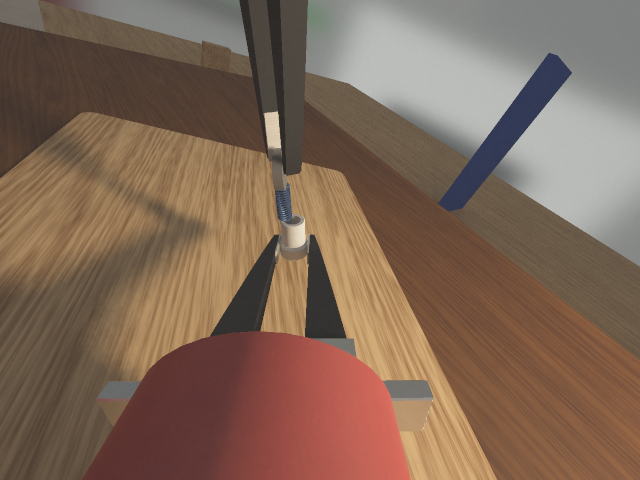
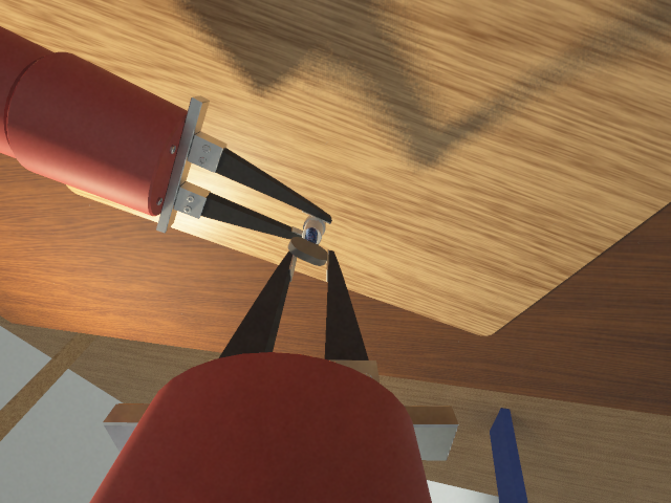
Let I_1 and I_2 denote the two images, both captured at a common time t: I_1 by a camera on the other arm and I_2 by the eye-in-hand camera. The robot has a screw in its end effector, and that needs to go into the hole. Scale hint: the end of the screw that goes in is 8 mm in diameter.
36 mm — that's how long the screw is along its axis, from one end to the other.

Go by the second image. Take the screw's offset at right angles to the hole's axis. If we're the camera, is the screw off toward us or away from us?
toward us
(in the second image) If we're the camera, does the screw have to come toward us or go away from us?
away from us
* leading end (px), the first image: [284, 217]
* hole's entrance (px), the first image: [292, 220]
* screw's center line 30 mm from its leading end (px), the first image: [280, 163]
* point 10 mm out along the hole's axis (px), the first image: [291, 204]
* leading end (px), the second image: [311, 232]
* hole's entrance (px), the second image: [311, 236]
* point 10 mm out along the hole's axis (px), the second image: [310, 243]
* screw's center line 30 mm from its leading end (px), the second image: [308, 253]
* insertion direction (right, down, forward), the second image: [0.04, -0.46, 0.89]
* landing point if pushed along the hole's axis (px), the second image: [312, 231]
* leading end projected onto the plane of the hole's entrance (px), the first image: [285, 221]
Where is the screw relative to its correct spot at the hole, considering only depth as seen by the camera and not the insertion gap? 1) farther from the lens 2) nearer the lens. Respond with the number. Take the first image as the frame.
2
